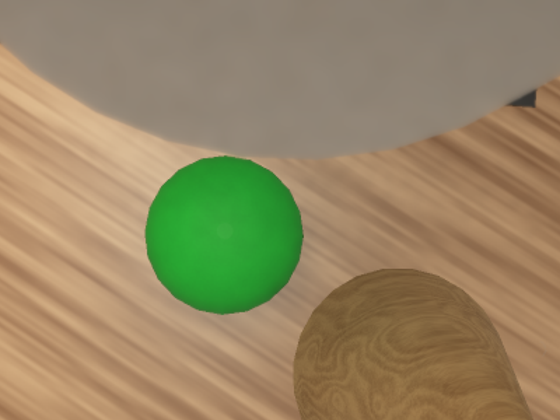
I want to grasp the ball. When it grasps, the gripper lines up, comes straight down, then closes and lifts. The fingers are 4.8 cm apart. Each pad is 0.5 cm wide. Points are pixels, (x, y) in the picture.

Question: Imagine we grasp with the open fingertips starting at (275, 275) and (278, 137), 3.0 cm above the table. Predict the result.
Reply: A finger hits the ball on the way in.
